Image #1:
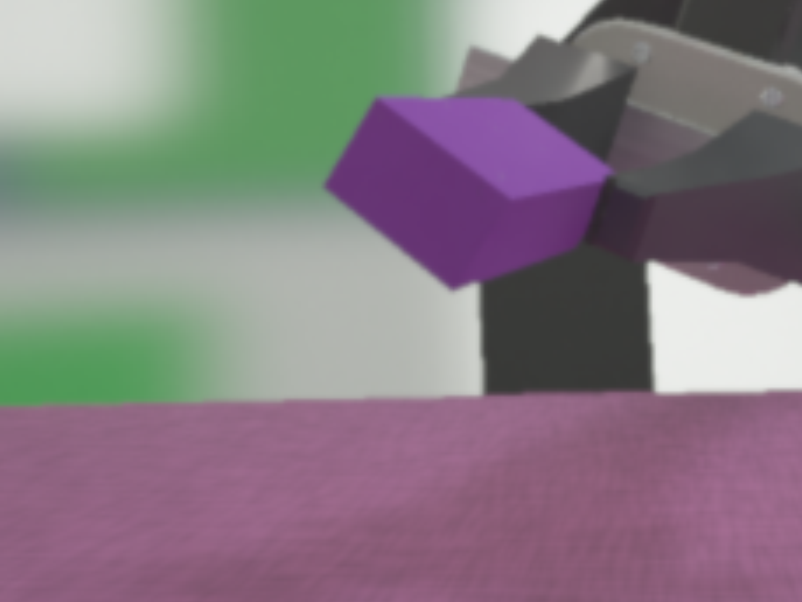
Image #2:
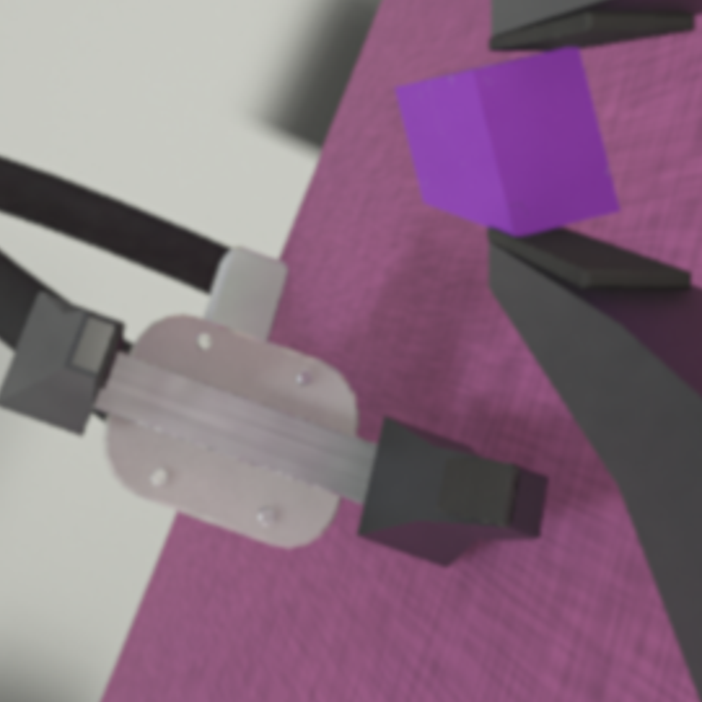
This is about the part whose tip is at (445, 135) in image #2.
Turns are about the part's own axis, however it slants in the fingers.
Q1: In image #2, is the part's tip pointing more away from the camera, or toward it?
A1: Away
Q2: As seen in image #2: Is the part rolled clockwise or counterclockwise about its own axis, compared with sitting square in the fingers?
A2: Counterclockwise
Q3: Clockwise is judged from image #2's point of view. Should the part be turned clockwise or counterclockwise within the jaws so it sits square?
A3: Clockwise
